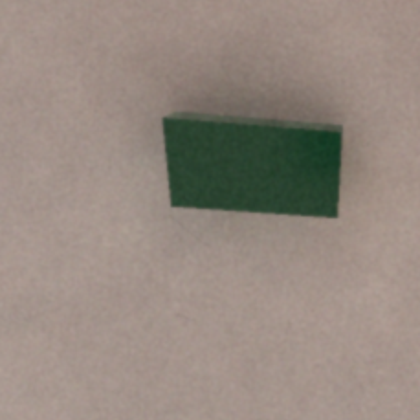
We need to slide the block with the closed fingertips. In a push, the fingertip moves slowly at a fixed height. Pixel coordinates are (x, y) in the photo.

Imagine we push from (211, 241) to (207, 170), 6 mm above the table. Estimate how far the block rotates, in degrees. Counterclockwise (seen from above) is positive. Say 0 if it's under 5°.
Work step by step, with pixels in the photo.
In the photo, it goes mostly up.
The center of mass is at (257, 165).
The push's line passes left of the center of mass.
Pushing up, left of the center of mass, turns it clockwise.
Answer: -28
